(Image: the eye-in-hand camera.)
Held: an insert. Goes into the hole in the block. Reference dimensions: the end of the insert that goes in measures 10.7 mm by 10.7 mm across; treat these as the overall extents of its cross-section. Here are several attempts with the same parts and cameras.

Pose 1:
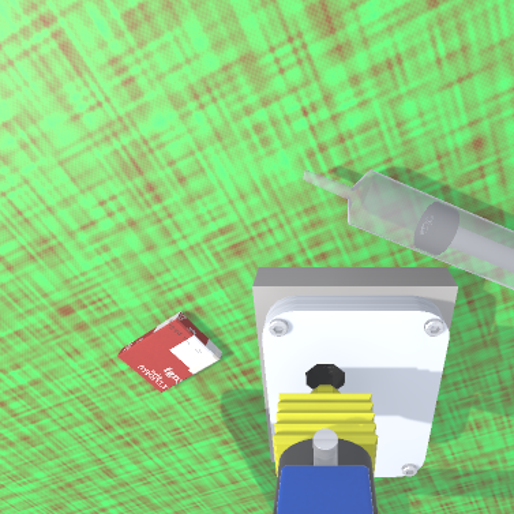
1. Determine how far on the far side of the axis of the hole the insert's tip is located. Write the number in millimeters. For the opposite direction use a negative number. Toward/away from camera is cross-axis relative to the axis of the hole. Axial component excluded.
0.0

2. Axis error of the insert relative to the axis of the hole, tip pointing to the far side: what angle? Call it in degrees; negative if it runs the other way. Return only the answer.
0
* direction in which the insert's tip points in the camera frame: [0.00, -0.49, 0.87]

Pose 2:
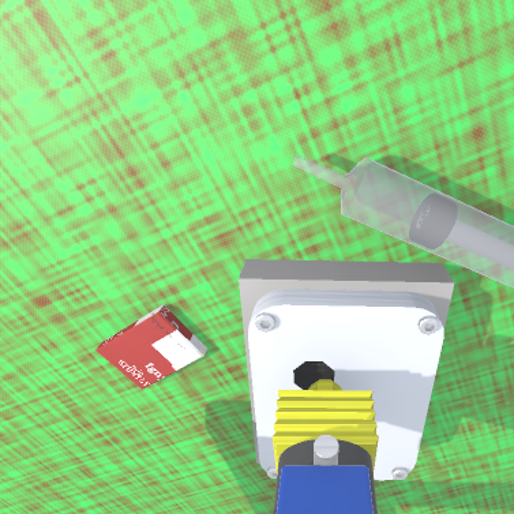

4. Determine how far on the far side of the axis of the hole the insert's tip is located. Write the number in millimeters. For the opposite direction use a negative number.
1.7

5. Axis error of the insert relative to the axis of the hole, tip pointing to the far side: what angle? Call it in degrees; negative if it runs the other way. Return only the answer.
-5
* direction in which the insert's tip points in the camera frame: [0.00, -0.56, 0.83]

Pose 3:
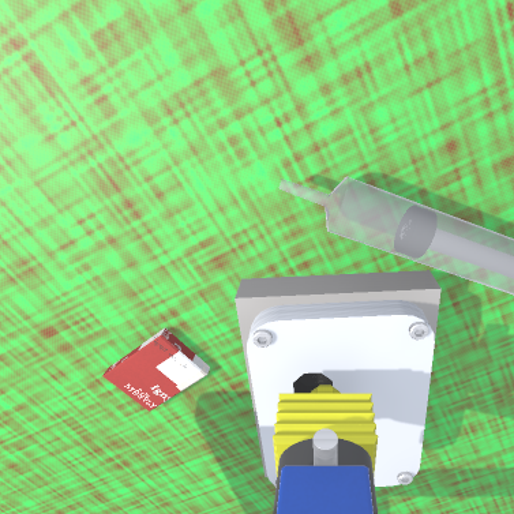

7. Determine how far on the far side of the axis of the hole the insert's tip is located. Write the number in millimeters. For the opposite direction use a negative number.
-1.5

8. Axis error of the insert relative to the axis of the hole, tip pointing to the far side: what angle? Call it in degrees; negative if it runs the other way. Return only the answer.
-2
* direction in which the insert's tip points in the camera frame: [0.00, -0.49, 0.87]

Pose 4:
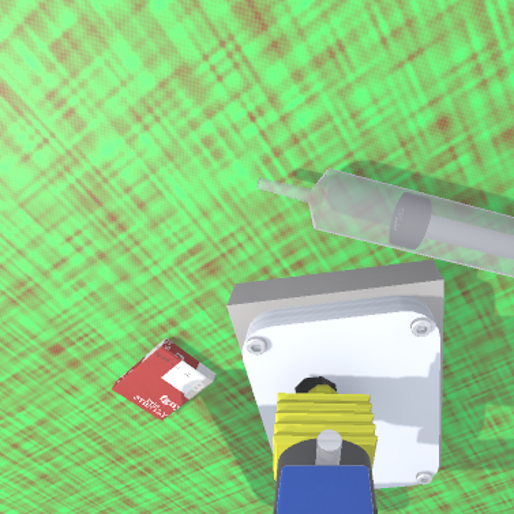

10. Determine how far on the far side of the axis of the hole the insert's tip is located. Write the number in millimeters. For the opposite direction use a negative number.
0.9

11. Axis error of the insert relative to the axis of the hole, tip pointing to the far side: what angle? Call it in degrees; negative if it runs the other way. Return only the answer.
0
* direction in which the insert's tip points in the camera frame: [-0.03, -0.49, 0.87]

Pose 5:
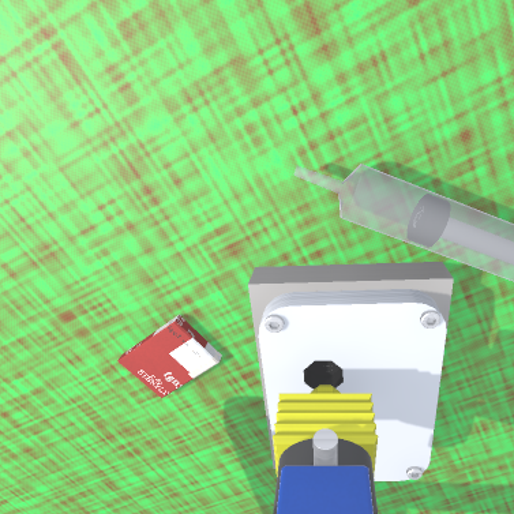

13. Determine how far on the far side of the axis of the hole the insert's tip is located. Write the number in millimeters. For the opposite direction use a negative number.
1.8

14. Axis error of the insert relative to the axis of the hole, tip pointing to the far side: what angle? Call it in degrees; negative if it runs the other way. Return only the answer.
-3
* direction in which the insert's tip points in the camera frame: [0.00, -0.49, 0.87]

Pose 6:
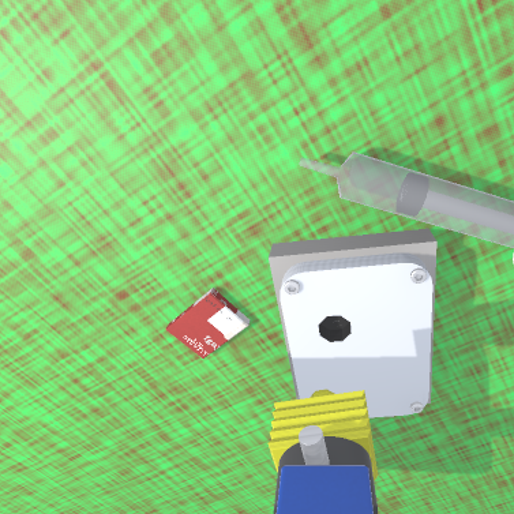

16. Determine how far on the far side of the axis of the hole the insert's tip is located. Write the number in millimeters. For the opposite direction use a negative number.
0.4

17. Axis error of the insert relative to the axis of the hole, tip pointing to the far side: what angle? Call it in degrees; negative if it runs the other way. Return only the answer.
4
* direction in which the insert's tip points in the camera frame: [-0.02, -0.43, 0.90]

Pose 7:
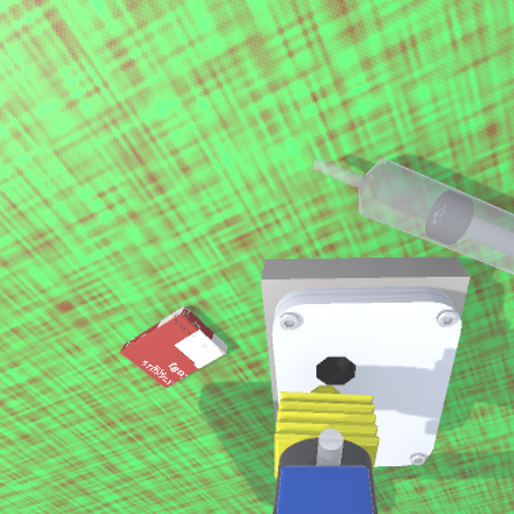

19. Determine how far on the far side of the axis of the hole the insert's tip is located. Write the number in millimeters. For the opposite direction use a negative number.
2.7

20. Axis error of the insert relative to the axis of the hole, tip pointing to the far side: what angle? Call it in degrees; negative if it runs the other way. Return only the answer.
2
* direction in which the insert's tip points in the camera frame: [0.00, -0.49, 0.87]

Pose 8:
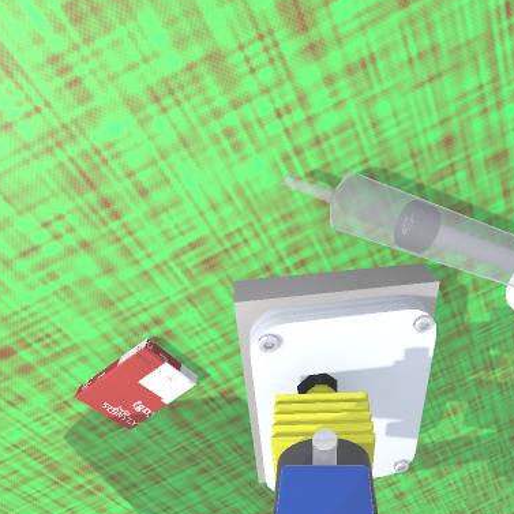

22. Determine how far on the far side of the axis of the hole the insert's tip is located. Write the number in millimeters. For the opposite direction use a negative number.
0.2
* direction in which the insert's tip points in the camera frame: [-0.04, -0.49, 0.87]
